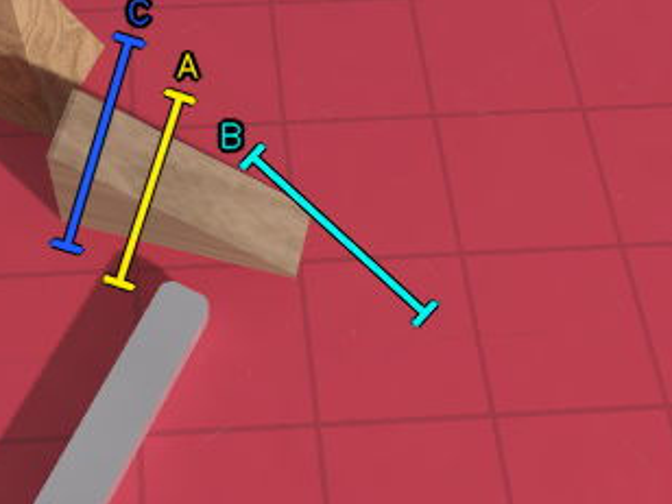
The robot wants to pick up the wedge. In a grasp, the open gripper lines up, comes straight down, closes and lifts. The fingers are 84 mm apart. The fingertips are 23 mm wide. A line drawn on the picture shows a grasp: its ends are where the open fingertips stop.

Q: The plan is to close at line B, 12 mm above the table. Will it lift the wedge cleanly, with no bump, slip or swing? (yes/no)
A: no
